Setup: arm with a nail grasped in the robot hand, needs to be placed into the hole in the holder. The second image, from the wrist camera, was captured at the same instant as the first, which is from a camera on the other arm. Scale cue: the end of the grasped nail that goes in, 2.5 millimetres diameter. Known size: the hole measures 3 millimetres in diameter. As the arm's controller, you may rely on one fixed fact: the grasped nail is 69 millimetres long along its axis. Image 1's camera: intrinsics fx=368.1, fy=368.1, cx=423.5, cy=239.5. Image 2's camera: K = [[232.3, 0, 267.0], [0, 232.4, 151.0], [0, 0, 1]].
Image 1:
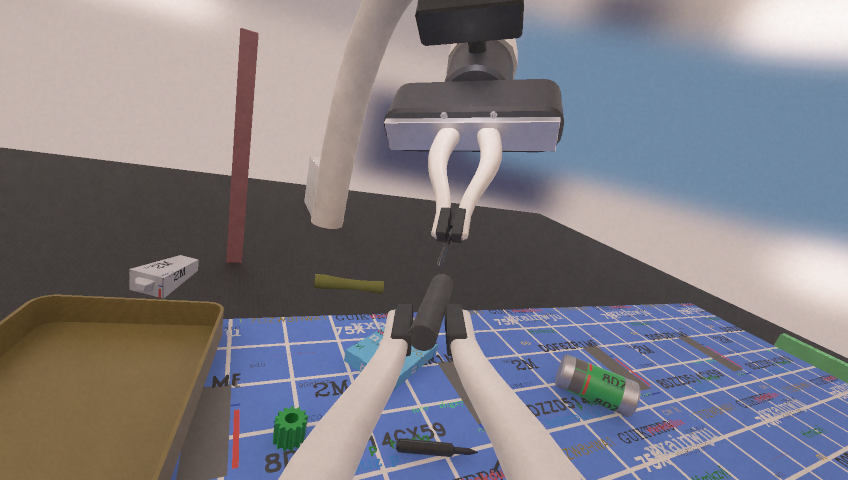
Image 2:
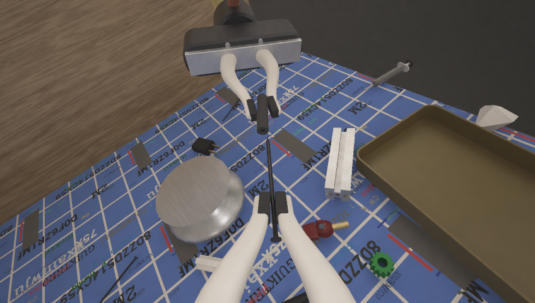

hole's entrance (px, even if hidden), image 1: (442, 283)
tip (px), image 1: (438, 266)
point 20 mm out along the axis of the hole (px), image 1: (449, 265)
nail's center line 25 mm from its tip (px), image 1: (445, 249)
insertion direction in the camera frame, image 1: [-0.20, 0.30, -0.93]
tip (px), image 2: (267, 137)
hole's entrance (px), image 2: (262, 130)
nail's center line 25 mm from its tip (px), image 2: (270, 167)
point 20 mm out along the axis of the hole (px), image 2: (263, 151)
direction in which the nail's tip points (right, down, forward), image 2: [-0.06, -0.77, 0.63]
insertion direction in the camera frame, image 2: [-0.02, -0.75, 0.66]
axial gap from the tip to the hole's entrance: 10.0 mm
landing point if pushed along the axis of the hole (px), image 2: (267, 127)
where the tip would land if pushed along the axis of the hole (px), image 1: (434, 275)

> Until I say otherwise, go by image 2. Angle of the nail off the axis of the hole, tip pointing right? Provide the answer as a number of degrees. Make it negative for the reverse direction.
-2

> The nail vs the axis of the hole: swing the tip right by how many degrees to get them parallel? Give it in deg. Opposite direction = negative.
+2

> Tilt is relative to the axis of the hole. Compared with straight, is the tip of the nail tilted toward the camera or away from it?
The tip is tilted 2° toward the camera.

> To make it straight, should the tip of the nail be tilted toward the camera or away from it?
The tip should be tilted 2° away from the camera.

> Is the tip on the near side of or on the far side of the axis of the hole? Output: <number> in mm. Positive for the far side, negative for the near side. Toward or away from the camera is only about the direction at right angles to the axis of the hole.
-3.1

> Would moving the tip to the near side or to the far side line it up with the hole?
far side
